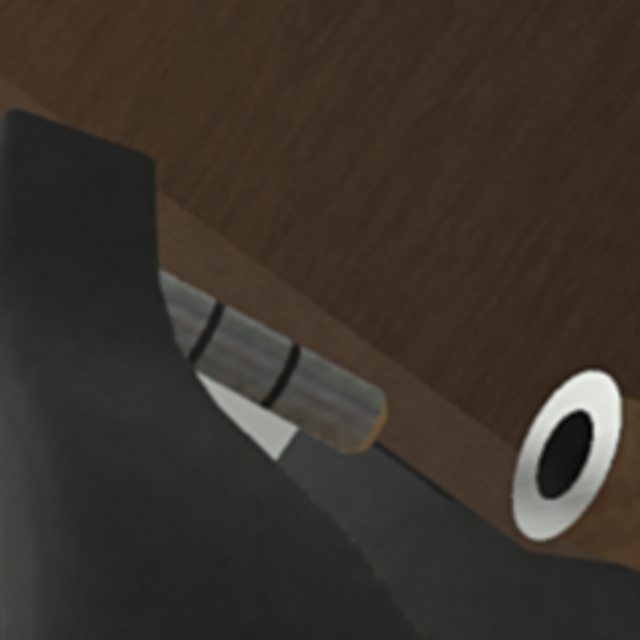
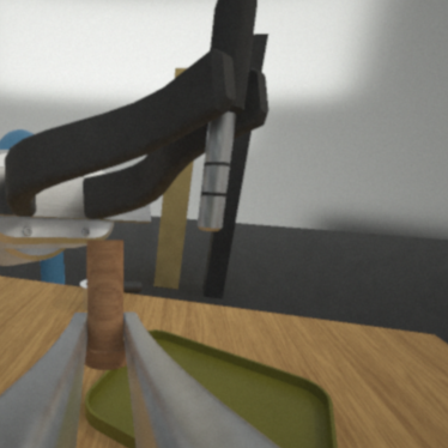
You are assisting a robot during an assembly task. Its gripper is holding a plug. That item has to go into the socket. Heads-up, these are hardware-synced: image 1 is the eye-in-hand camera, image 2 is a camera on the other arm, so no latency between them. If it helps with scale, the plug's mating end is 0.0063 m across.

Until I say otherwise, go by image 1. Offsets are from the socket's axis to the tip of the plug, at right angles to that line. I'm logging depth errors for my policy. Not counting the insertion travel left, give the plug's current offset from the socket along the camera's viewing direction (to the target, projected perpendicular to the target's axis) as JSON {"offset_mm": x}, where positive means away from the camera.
{"offset_mm": 28}

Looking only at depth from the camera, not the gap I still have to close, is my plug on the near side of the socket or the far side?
It's on the far side.

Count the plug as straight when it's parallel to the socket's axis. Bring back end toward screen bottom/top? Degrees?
Toward screen bottom, 5°

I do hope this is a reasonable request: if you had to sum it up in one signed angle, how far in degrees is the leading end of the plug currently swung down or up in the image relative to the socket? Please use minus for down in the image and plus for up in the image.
-5°

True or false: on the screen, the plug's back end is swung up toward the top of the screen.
True

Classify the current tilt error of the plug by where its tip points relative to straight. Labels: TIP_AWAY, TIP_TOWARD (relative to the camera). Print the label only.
TIP_TOWARD

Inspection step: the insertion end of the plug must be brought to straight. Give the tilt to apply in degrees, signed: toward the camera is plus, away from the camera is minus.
-6°

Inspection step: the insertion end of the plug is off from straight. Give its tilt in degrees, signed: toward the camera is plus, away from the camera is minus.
6°
